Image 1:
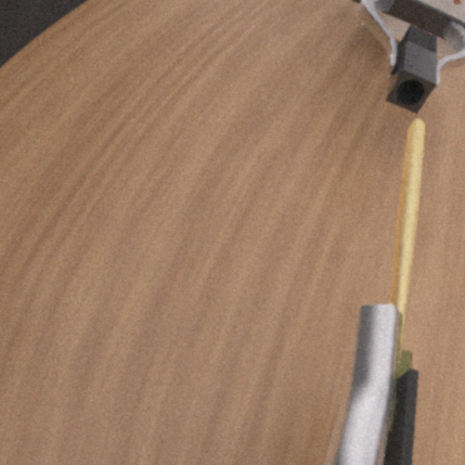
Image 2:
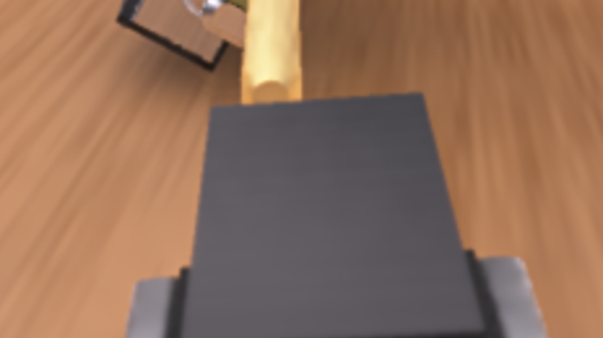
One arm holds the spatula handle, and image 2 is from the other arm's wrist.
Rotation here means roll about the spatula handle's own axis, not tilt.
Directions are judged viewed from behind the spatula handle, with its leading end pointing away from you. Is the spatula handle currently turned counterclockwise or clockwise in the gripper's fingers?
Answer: clockwise
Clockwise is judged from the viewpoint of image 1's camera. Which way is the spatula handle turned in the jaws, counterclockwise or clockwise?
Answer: clockwise
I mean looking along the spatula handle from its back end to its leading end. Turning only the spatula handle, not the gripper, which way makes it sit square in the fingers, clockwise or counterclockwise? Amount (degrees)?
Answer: counterclockwise, 30°
